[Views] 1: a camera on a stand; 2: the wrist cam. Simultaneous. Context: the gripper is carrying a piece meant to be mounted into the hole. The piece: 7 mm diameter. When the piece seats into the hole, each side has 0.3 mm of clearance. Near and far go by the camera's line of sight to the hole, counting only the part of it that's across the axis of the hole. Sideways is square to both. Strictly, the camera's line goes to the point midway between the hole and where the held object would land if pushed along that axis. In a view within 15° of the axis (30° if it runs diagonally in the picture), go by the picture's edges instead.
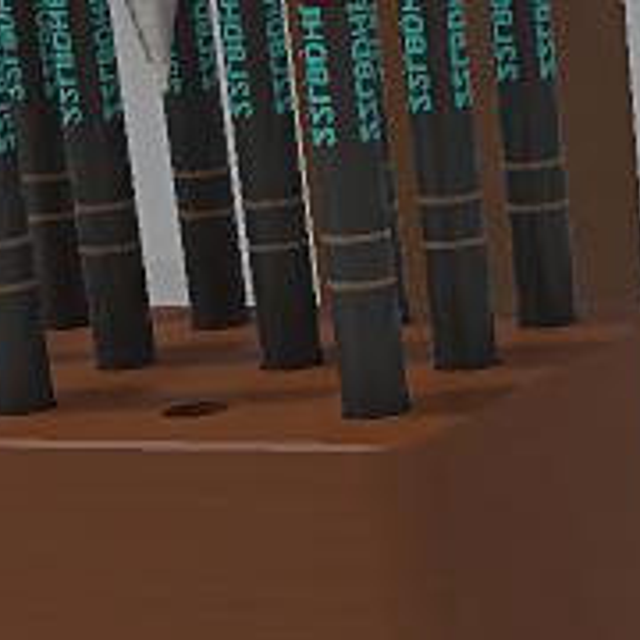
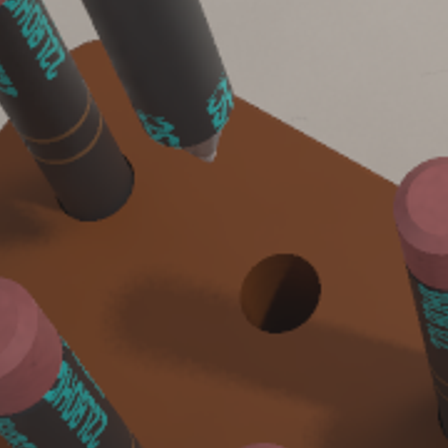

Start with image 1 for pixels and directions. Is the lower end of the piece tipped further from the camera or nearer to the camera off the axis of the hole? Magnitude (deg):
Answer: 0 degrees
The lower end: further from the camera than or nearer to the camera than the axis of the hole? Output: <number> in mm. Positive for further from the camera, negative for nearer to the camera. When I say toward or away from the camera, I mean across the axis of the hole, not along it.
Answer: 1
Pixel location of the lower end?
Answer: [162, 89]
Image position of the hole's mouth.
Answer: [195, 409]
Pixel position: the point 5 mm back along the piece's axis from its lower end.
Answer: [156, 40]
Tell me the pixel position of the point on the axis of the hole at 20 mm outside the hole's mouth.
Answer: [171, 224]
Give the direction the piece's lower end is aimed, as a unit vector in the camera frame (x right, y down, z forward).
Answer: [0.09, 0.93, 0.34]
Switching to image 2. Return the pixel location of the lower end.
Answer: [209, 158]
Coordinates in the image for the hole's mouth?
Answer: [280, 292]
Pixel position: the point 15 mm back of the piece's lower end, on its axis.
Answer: [174, 76]
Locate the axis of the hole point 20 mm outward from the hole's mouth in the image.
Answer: [248, 214]
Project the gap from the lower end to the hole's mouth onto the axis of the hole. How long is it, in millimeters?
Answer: 34 mm
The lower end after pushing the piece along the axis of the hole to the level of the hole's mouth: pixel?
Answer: [269, 299]
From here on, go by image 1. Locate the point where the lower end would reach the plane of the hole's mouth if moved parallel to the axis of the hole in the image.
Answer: [204, 407]
